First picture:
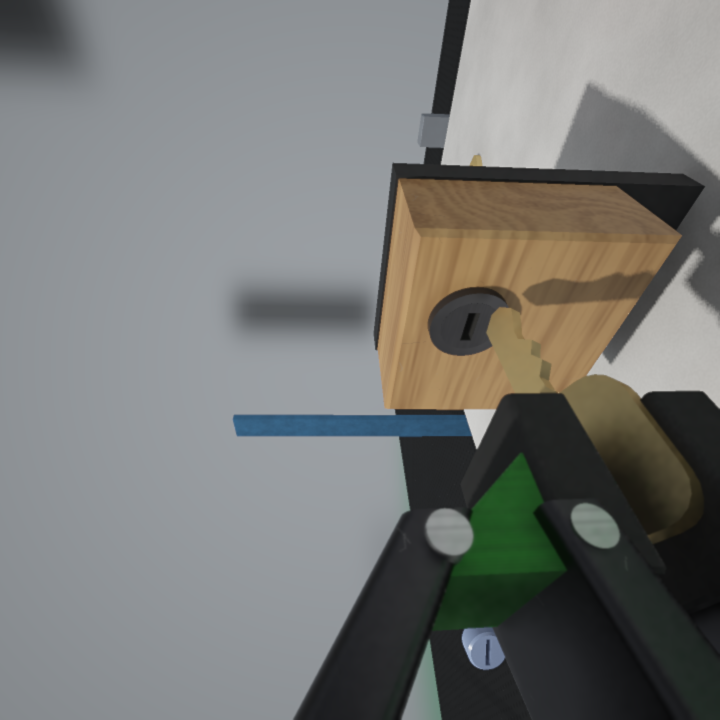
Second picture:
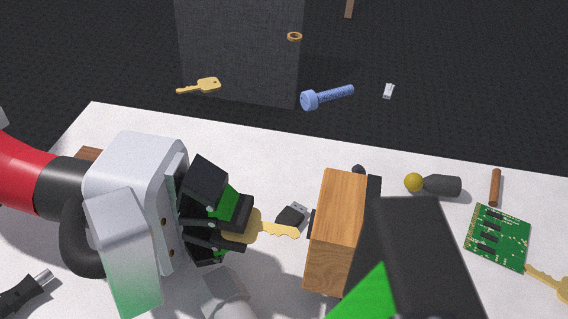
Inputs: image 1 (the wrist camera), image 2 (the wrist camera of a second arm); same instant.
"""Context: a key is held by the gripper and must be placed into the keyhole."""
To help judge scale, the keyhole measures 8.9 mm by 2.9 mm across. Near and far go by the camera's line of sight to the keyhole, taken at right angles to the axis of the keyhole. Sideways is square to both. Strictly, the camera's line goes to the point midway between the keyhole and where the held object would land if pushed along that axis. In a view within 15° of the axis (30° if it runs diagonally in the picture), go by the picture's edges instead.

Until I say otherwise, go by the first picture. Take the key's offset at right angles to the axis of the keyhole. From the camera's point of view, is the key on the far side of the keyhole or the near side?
The near side
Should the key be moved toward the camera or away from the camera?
away from the camera
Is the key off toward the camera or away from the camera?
toward the camera
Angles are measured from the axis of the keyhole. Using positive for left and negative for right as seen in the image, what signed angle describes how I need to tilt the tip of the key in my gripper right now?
-2°
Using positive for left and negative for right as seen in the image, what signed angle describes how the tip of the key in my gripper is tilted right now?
2°
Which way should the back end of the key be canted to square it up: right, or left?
It should be canted left.
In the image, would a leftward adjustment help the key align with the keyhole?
Yes
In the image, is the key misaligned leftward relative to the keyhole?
No
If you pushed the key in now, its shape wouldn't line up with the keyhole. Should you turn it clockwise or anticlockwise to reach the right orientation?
Turn it anticlockwise.
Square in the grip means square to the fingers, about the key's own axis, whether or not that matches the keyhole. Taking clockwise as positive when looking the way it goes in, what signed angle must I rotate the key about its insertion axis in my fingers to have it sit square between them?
-27°
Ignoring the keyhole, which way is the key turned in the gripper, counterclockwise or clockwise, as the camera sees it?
It's turned clockwise in the gripper.
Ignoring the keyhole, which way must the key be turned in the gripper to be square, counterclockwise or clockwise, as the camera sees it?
It must be turned counterclockwise in the gripper.
